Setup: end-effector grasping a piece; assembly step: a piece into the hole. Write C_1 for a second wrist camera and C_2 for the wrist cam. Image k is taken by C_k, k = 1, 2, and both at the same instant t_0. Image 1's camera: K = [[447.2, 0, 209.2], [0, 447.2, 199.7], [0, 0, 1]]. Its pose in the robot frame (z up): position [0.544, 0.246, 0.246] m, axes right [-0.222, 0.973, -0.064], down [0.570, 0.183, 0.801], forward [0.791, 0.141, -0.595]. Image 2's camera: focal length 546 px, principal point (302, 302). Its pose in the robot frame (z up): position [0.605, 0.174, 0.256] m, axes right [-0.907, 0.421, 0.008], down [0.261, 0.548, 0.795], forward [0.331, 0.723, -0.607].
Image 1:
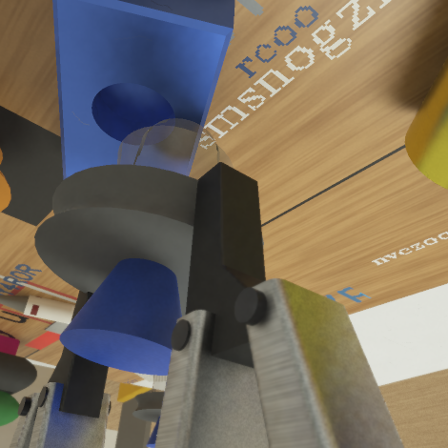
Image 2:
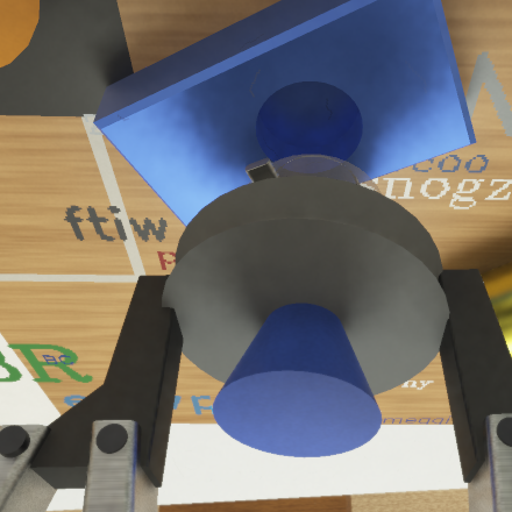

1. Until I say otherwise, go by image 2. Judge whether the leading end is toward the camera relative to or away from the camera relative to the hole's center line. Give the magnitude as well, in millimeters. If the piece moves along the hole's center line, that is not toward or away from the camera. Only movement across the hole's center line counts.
away, 15.6 mm
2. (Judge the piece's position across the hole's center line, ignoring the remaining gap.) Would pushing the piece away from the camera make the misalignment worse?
Yes
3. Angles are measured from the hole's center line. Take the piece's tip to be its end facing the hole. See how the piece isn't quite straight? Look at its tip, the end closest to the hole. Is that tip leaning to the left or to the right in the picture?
Right
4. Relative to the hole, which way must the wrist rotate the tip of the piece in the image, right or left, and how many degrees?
Left, 4 degrees
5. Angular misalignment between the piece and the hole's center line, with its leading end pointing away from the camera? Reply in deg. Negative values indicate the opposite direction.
4
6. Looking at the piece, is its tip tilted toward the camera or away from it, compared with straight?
away
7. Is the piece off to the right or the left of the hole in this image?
The right
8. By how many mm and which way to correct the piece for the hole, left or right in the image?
0.9 mm left
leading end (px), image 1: (182, 143)
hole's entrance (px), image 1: (133, 116)
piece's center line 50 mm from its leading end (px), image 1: (137, 307)
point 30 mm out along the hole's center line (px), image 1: (112, 204)
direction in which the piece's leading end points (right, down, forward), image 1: [0.17, -0.80, 0.58]
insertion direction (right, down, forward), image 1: [0.06, -0.80, 0.60]
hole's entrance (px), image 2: (309, 130)
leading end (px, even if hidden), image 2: (314, 190)
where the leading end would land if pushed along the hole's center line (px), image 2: (314, 187)
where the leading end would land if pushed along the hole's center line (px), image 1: (183, 140)
